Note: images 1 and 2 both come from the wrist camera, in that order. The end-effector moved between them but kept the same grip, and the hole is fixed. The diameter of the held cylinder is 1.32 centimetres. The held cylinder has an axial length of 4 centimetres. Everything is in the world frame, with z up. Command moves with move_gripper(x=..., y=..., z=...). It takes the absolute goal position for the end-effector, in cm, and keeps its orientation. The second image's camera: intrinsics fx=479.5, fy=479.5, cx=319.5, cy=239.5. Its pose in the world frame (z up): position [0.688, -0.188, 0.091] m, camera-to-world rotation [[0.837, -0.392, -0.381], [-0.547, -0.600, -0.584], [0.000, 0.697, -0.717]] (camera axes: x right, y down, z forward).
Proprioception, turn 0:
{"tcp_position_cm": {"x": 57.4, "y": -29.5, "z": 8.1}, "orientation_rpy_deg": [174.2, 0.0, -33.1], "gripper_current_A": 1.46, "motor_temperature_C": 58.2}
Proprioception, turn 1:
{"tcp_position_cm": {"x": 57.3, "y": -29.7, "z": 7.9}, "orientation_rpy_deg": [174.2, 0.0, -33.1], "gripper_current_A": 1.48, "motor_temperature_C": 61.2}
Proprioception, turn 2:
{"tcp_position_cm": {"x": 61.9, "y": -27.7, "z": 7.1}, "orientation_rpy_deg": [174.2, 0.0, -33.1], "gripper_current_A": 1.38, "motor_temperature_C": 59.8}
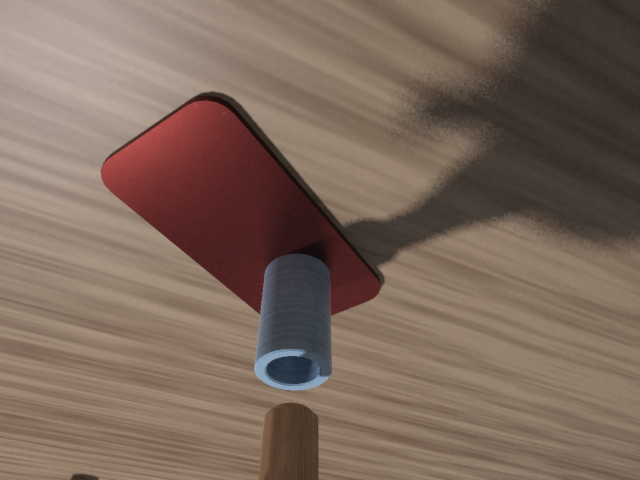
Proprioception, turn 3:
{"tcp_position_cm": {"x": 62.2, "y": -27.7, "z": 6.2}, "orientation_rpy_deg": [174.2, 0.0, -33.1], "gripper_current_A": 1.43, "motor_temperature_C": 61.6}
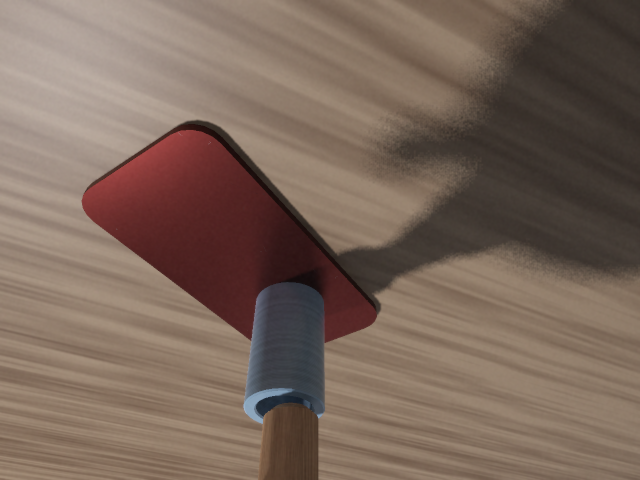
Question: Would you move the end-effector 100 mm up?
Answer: move_gripper(x=62.2, y=-27.7, z=16.2)
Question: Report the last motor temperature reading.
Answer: 61.6 C
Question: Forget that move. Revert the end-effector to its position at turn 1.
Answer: move_gripper(x=57.3, y=-29.7, z=7.9)
